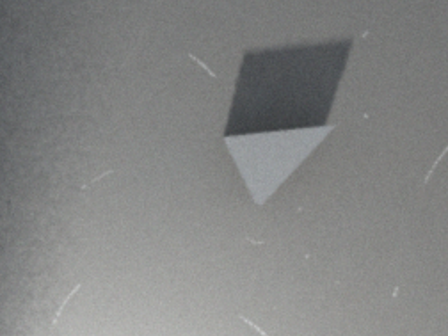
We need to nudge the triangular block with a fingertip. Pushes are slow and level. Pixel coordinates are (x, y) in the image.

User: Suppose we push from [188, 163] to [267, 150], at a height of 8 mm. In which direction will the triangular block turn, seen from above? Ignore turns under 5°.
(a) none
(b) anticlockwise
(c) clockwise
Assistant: c
